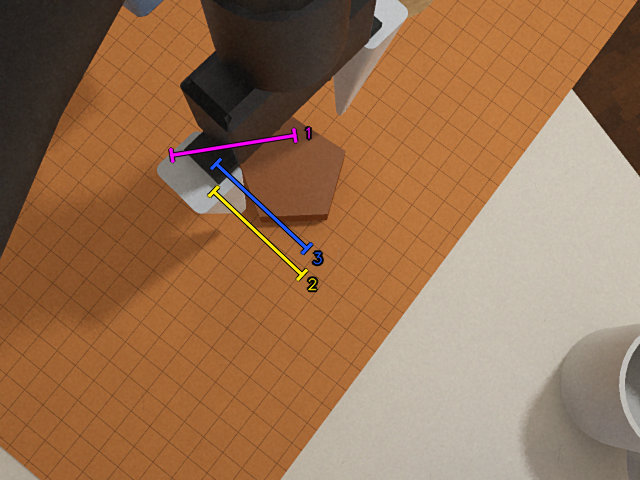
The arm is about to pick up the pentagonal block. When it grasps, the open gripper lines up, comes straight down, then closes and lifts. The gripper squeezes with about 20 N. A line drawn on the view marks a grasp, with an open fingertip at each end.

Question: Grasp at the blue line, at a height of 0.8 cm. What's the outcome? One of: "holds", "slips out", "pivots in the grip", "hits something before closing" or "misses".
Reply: slips out
